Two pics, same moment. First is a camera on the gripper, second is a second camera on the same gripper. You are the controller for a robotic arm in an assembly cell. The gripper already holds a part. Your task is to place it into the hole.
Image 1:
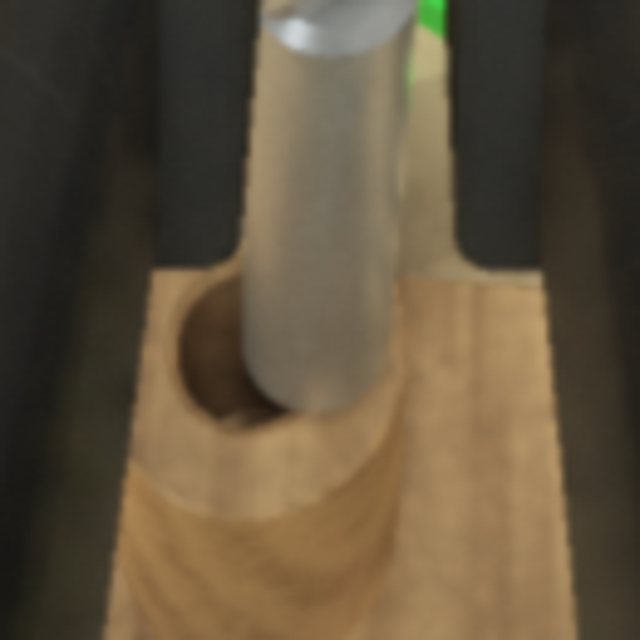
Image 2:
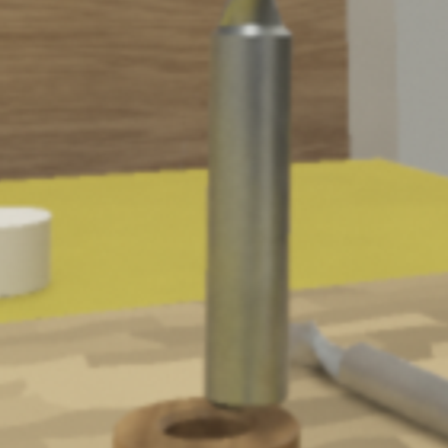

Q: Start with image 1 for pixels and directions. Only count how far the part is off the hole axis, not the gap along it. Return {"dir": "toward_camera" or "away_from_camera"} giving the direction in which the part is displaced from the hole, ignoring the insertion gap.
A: {"dir": "toward_camera"}
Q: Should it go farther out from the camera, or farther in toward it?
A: Farther out from the camera, 1 mm.
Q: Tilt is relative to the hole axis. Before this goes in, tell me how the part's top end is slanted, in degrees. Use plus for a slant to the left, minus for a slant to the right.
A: -2°
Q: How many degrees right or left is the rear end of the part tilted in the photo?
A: 2° right.
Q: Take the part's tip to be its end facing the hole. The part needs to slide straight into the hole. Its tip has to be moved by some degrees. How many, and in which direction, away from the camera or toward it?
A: 3 degrees, away from the camera.
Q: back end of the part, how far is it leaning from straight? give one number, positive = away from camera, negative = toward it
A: +3°
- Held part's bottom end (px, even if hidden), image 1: (315, 342)
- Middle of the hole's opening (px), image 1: (250, 342)
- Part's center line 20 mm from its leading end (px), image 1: (323, 178)
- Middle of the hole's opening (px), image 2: (207, 423)
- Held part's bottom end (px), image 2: (245, 403)
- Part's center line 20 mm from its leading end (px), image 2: (248, 218)
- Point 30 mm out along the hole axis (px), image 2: (205, 150)
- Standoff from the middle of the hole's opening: 2 mm
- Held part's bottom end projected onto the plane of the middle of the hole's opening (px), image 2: (246, 425)
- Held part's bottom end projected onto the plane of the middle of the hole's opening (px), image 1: (315, 358)
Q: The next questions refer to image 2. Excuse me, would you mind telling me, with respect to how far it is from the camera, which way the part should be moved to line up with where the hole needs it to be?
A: Farther from the camera
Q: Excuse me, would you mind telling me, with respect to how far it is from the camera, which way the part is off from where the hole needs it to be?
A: Too near the camera
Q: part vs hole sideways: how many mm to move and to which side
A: 4 mm, left
